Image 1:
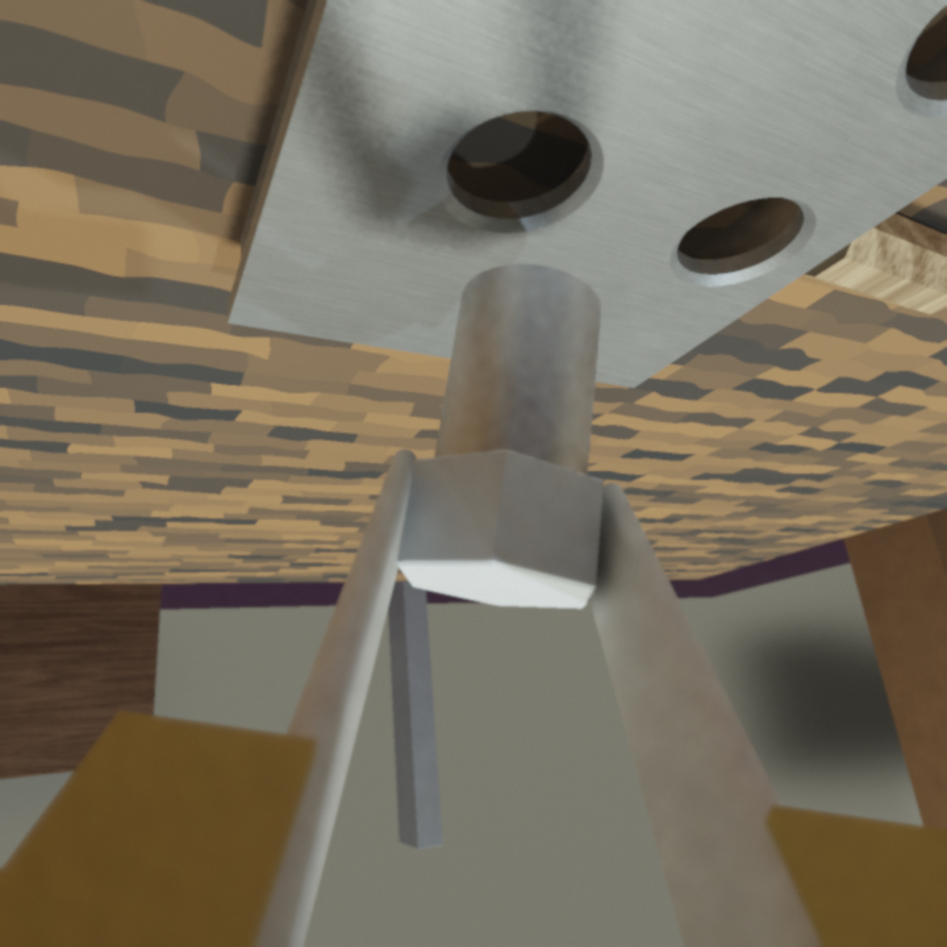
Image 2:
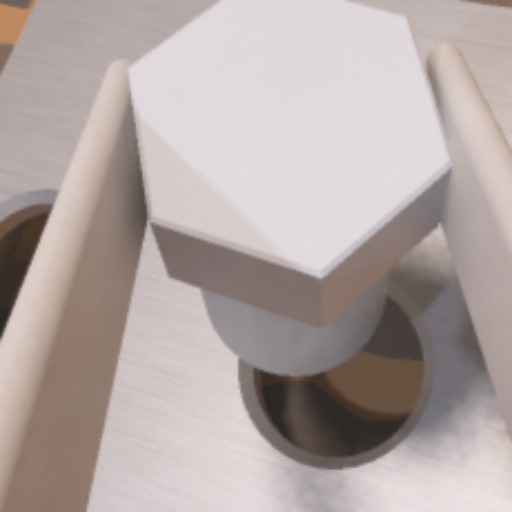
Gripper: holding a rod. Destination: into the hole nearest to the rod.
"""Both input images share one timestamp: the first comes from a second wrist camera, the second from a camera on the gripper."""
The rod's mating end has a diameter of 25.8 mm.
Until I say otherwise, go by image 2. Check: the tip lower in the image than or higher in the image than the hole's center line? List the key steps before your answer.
Tip at [294, 282], hole at [334, 362]
Gap along the axis ≈ 25.0 mm
Pushed straight in, it lands at [332, 329]
Its miss has a component of 33.3 px up in the image
Scale that way ≈ 6.35 px/mm
Offset = 33.3 / 6.35 = 5.2 mm
Answer: higher
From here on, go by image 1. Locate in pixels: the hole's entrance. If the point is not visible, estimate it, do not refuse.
[520, 178]
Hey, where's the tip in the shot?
[530, 307]
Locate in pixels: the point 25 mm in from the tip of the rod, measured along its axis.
[514, 432]
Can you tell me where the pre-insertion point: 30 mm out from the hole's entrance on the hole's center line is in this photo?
[539, 316]
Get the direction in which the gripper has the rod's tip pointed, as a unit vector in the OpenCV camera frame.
[0.14, -0.93, 0.35]
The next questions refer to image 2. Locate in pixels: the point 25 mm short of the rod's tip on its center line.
[290, 215]
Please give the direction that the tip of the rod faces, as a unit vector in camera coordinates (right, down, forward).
[0.05, 0.52, 0.85]
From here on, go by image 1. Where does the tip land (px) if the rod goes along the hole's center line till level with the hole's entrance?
[515, 198]
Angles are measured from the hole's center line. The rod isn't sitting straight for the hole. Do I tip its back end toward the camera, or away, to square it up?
Away
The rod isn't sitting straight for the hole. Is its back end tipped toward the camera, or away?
Toward
